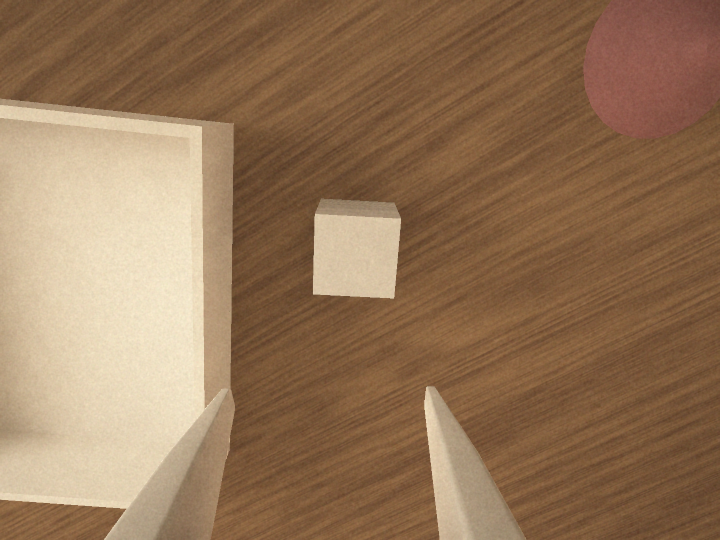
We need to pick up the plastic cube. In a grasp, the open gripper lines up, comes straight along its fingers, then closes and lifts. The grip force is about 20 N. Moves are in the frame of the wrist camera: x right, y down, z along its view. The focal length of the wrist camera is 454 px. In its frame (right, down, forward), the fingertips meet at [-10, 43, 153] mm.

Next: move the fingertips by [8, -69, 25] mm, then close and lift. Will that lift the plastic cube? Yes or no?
Yes

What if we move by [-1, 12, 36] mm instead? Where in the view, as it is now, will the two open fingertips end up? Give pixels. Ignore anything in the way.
[255, 402] and [410, 400]

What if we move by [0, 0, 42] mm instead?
[260, 370] and [411, 368]

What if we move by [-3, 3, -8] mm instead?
[215, 415] and [418, 413]

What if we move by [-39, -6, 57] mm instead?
[183, 350] and [323, 348]
